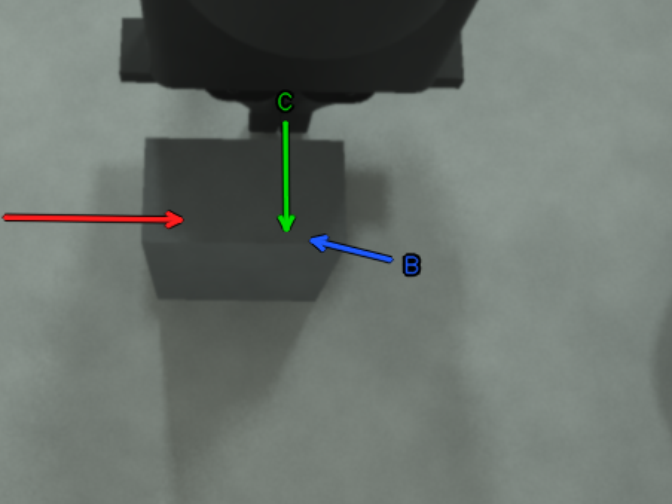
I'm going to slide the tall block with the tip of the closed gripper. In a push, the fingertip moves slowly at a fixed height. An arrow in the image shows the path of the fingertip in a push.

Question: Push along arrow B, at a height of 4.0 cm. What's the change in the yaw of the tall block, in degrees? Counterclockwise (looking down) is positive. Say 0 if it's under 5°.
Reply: 0
